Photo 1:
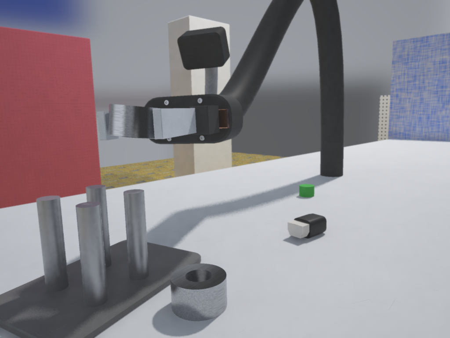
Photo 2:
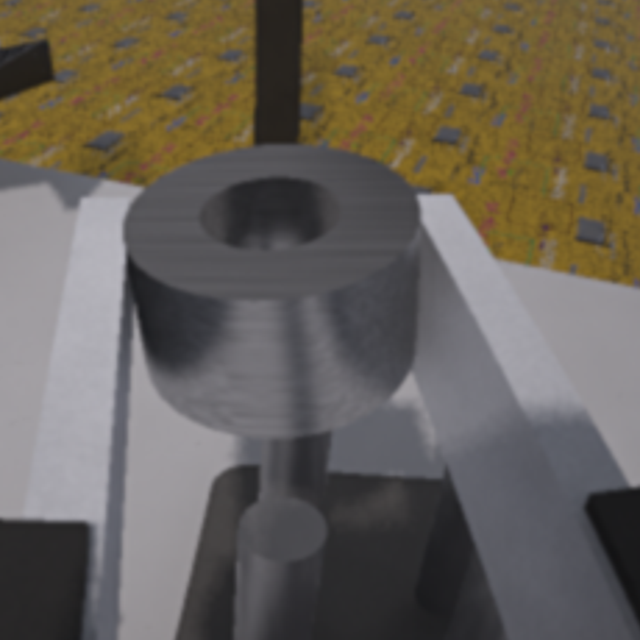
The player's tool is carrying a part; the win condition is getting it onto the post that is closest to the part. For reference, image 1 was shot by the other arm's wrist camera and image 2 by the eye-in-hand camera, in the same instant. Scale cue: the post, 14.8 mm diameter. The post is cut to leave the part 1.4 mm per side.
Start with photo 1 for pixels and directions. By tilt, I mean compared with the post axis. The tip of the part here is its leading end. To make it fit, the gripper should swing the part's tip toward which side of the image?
Right

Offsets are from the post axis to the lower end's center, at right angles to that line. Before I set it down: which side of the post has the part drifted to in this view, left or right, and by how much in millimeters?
Right, 3.5 millimeters
